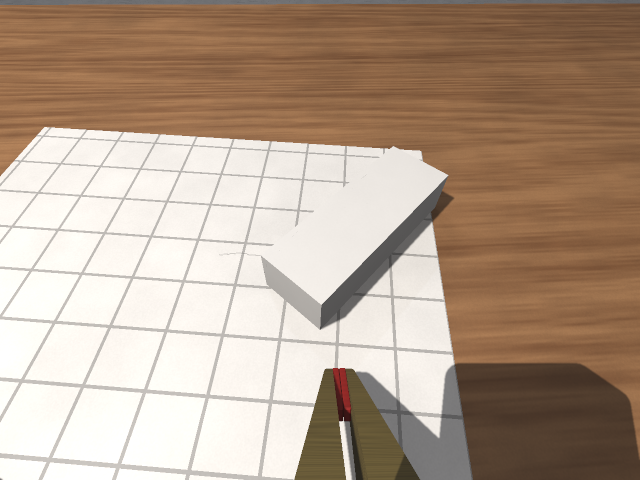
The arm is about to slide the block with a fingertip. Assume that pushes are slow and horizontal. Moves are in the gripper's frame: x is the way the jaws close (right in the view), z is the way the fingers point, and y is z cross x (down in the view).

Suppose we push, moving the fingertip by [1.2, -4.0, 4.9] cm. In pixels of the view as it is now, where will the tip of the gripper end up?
[358, 237]

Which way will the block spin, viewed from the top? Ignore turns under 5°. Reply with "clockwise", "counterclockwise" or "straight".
clockwise

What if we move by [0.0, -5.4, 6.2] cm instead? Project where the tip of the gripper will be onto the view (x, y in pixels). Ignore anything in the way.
[332, 205]

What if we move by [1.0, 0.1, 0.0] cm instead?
[364, 375]
